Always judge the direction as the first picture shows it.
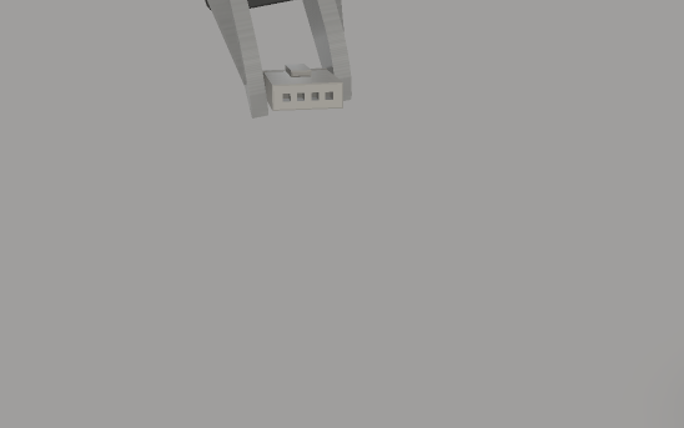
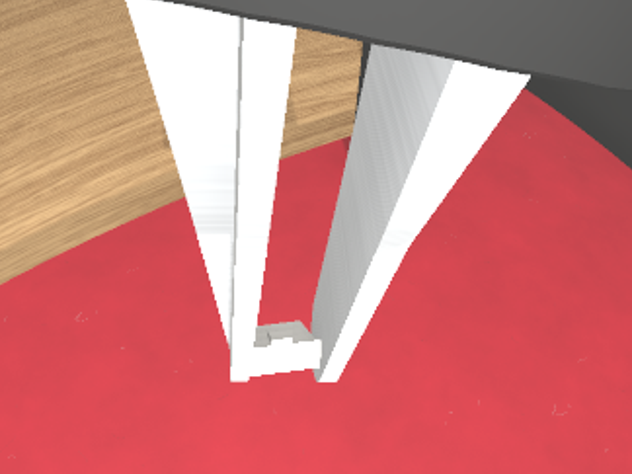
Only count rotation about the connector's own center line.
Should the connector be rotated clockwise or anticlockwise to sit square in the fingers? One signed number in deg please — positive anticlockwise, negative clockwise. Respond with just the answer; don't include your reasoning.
9
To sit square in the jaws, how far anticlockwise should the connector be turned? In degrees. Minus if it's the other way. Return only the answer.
9
